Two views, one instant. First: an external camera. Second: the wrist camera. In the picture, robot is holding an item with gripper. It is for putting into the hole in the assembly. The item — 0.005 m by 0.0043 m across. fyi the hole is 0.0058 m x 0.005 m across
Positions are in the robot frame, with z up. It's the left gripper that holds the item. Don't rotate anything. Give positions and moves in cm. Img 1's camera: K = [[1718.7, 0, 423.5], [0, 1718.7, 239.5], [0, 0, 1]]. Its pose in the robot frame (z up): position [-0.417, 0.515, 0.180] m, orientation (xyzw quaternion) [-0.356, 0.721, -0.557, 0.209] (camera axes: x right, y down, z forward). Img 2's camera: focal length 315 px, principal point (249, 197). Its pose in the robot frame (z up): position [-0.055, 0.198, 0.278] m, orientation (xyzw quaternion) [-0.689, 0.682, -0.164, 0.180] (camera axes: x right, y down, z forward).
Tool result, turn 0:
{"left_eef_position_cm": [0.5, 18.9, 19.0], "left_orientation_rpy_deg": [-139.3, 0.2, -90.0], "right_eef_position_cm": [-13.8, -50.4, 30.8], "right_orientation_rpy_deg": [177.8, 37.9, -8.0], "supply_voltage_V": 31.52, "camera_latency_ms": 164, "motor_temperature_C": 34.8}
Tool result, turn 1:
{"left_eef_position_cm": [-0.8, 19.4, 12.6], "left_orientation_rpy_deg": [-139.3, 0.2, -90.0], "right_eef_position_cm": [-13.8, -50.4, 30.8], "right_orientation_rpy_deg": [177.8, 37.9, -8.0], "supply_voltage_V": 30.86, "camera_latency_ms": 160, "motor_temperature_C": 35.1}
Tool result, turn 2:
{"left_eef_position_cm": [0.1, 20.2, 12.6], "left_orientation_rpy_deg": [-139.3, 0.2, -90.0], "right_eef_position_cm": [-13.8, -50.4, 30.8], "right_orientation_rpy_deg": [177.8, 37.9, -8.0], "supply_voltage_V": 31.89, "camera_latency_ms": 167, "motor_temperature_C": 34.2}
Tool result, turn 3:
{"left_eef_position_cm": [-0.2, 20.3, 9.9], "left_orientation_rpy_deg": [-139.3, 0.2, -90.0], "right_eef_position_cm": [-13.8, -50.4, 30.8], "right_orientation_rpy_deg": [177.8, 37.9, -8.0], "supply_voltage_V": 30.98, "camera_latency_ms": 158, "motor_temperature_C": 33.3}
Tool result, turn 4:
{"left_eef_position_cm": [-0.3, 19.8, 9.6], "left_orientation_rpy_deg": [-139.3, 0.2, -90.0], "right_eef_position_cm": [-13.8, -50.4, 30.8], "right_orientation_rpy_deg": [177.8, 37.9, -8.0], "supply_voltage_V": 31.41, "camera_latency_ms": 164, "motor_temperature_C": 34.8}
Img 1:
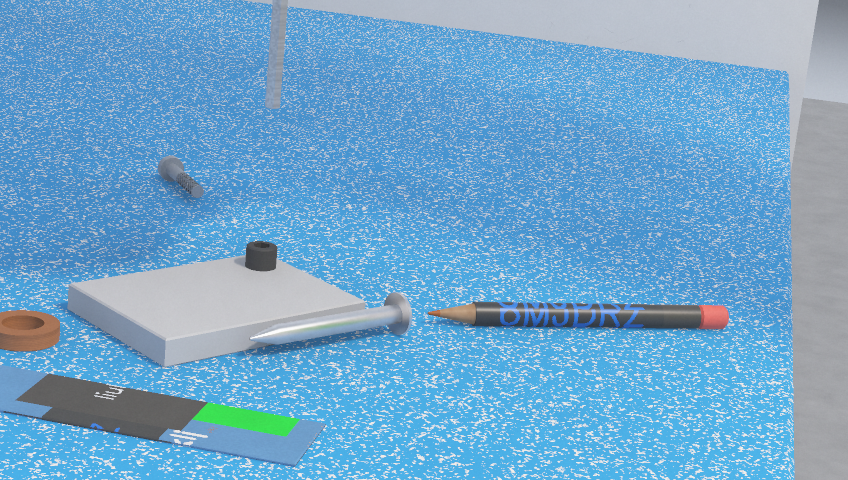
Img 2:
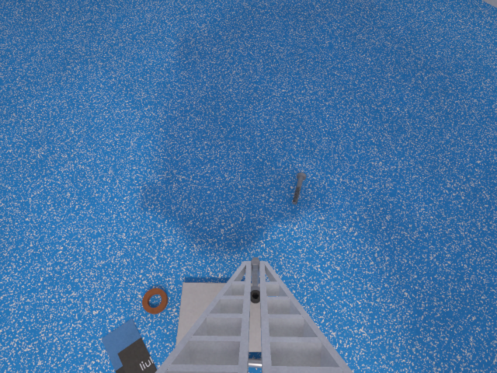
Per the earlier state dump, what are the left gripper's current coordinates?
[-0.3, 19.8, 9.6]
